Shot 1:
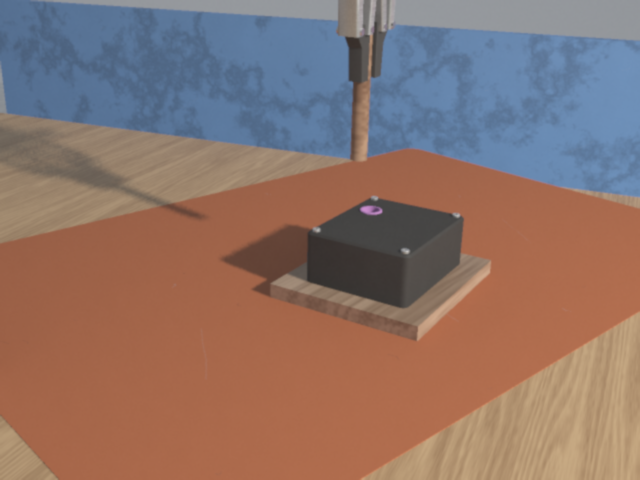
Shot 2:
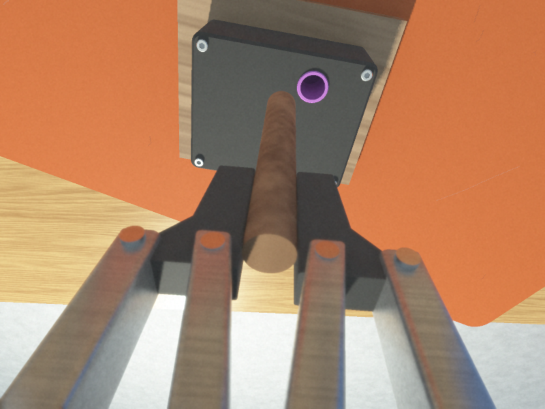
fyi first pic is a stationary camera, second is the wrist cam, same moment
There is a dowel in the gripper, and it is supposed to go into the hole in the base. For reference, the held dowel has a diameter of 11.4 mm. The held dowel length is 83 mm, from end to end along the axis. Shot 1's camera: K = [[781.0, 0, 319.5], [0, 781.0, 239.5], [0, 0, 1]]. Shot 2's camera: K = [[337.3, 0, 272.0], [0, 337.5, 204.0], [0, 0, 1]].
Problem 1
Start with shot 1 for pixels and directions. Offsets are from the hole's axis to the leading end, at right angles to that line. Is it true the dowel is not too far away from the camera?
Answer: Yes

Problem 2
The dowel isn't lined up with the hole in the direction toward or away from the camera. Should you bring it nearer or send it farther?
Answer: Farther

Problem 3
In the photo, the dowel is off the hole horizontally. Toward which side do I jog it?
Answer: The right side

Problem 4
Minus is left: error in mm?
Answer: -10 mm
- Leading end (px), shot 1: x=358, y=159
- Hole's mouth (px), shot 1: x=370, y=209
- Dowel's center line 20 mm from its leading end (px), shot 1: x=359, y=130
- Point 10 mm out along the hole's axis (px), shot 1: x=371, y=196
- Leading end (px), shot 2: x=281, y=105
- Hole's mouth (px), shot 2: x=312, y=87
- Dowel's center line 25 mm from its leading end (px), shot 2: x=279, y=132
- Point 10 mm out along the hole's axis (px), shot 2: x=313, y=94
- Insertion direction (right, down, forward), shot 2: [0.05, -0.60, 0.80]
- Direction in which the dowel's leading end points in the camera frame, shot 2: [0.05, -0.60, 0.80]
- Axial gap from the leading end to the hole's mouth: 40 mm
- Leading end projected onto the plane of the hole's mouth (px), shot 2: x=283, y=75
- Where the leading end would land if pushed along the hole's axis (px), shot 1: x=356, y=214
